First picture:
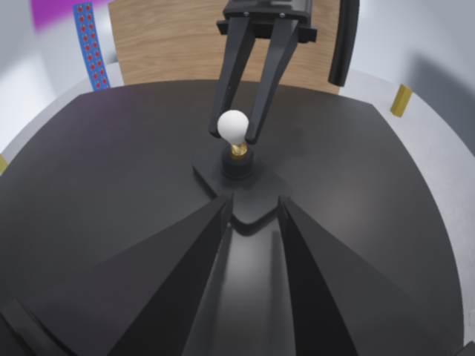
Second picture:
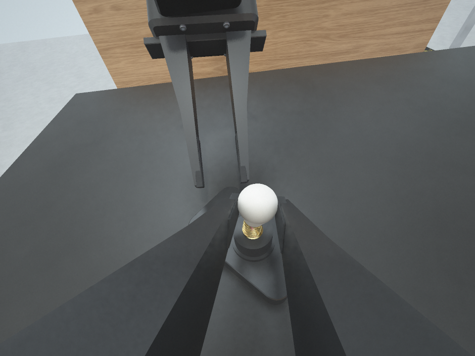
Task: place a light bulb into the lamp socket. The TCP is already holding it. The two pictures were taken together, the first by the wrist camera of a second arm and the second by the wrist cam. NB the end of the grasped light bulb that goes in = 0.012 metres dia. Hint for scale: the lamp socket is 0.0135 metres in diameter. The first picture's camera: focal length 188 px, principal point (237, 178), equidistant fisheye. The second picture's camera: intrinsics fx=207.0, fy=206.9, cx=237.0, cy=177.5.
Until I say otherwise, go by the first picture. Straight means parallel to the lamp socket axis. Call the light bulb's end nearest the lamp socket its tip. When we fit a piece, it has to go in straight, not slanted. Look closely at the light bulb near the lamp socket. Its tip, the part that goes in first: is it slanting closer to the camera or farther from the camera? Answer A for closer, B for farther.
B

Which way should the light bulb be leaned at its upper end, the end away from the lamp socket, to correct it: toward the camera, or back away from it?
Back away from it

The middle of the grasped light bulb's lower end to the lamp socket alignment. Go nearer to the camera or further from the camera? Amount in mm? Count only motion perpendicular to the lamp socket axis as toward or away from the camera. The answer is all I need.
1 mm nearer

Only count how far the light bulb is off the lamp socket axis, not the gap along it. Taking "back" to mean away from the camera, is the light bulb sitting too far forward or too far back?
too far back

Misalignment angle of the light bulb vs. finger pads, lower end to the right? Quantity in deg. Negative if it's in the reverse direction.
7

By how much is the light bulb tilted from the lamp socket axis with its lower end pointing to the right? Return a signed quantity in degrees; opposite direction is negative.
11
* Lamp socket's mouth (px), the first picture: (237, 153)
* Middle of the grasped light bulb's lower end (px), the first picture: (239, 150)
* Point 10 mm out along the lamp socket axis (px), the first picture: (237, 144)
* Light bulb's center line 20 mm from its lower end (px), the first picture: (234, 132)
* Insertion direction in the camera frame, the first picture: [-0.01, 0.66, 0.75]
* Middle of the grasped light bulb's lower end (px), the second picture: (251, 230)
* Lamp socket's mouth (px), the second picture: (252, 229)
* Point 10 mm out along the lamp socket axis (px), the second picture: (252, 221)
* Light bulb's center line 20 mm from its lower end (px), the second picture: (255, 210)
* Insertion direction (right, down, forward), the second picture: [0.07, 0.66, 0.74]
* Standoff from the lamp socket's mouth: 2 mm
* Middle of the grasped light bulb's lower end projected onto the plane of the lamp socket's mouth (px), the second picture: (251, 232)
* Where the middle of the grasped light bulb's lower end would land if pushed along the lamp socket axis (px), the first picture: (239, 152)

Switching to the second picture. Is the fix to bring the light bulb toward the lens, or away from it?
Away from the lens, 2 mm.
